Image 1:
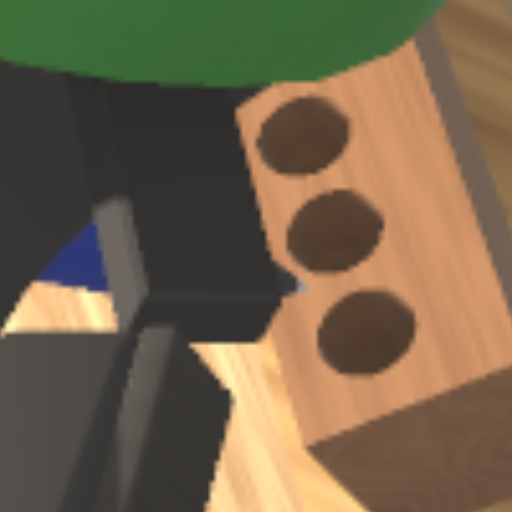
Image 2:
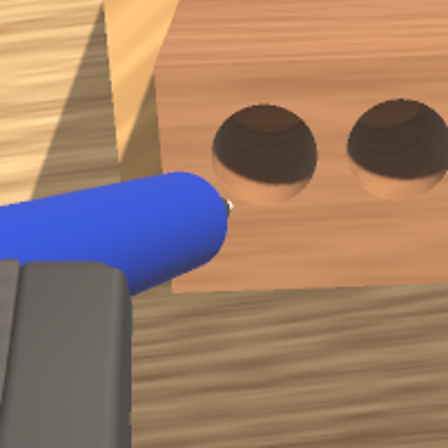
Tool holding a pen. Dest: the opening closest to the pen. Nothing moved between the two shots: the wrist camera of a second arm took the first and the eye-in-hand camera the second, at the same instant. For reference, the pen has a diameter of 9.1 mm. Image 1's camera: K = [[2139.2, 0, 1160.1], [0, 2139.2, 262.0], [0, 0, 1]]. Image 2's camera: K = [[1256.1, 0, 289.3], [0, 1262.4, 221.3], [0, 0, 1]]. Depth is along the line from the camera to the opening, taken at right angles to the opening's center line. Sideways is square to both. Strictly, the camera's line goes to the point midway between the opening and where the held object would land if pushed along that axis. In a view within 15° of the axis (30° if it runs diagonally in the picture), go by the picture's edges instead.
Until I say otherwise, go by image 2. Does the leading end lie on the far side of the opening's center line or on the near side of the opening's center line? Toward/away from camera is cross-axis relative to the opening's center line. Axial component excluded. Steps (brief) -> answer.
Image 2: leading end at [228, 206], opening at [264, 155]
Image 1: leading end at [304, 288], opening at [366, 332]
Let g be the gap along the axis, d the offset away from image 2's camera, and s the offset to the right in image 2
s ≈ -3.4 mm
In image 2 it looks 5.4 mm out along the axis: 0.33 g + 0.94 d + 0.03 s = 5.4
In image 1 it looks 8.4 mm out along the axis: 0.53 g - 0.36 d + 0.77 s = 8.4
Solving: g = 20.0 mm, d = -1.2 mm
So: Near side
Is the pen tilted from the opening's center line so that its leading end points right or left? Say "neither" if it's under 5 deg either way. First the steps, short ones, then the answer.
Leading end at [228, 206]
30 mm back along its center line: [114, 241]
If it were straight, that would be at [211, 341]
The difference has a component of 105.3 px left
At about 12.46 px/mm, that's 105.3 / 12.46 = 8.5 mm
Its tail end leans asin(8.5 / 30) = 16° that way, so its leading end points right
So: Right
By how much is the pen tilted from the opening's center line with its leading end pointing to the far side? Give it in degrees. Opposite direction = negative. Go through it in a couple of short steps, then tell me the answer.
Leading end at [228, 206]
30 mm back along its center line: [114, 241]
If it were straight, that would be at [211, 341]
The difference has a component of 79.2 px to the near side
At about 11.29 px/mm, that's 79.2 / 11.29 = 7.0 mm
Its tail end leans asin(7.0 / 30) = 13° that way, so its leading end points to the far side
So: 13
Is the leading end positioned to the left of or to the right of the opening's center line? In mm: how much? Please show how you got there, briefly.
Leading end at [228, 206], opening at [264, 155]
Gap along the axis ≈ 19.9 mm
Pushed straight in, it lands at [236, 144]
Its miss has a component of 29.2 px left
Scale that way ≈ 8.49 px/mm
Offset = 29.2 / 8.49 = 3.4 mm
So: Left, 3.4 mm
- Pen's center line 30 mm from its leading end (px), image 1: [148, 256]
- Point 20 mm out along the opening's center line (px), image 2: [260, 218]
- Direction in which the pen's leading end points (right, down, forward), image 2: [0.26, -0.11, 0.96]
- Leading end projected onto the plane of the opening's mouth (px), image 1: [361, 357]
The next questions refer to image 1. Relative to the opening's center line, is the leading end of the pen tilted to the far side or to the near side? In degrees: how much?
Far side, 9 deg
